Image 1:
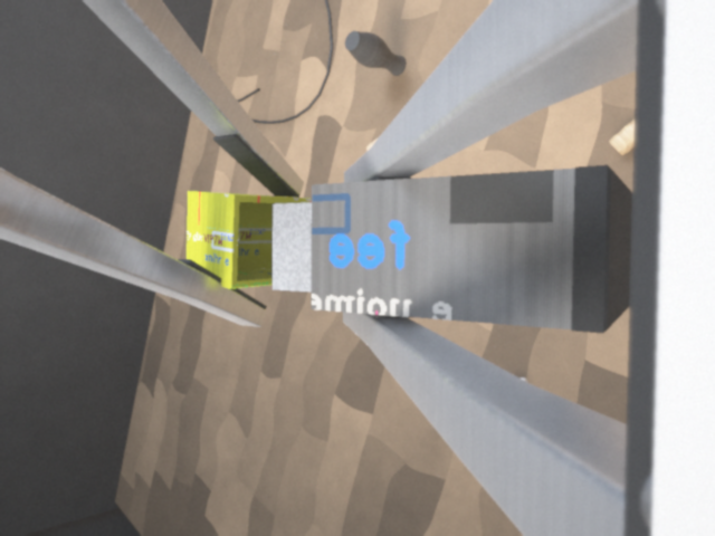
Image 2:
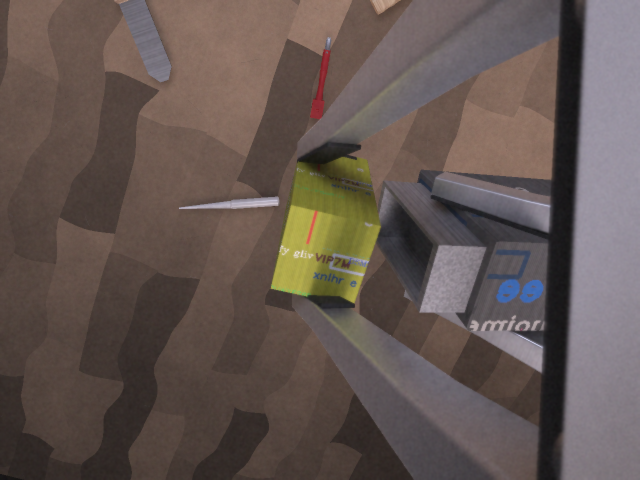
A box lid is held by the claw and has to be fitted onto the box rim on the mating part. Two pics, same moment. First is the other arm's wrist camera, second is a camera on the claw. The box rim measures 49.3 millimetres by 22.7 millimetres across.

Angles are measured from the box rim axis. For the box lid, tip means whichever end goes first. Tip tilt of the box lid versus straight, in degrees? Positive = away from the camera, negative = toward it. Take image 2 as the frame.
-9°

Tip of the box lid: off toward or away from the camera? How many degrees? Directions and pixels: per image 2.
Toward, 9°

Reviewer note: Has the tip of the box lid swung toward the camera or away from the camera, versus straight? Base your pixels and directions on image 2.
The tip has swung 9° toward the camera.

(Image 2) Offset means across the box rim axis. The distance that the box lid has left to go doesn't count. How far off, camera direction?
3.8 mm too far from the camera.

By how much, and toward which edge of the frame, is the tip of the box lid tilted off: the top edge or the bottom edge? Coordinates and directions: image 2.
10° toward the bottom edge

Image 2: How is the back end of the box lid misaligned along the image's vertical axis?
Tilted up

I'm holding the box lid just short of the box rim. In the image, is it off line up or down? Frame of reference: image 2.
up

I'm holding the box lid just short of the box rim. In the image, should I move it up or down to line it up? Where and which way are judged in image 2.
down

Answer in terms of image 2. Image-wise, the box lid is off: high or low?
High
